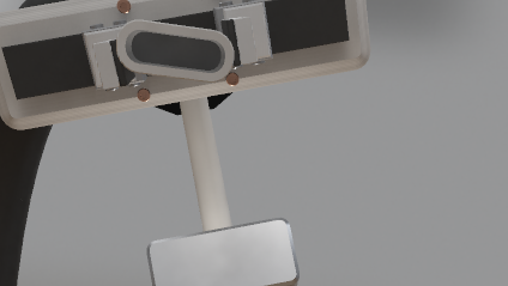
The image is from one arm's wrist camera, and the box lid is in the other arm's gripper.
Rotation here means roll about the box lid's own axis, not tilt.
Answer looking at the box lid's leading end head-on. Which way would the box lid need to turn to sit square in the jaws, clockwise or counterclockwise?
counterclockwise
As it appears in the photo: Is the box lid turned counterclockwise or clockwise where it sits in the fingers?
clockwise
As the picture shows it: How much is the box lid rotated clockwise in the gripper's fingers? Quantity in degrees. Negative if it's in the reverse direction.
16.8
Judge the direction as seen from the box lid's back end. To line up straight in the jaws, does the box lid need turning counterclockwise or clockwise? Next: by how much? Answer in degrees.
16.8° clockwise
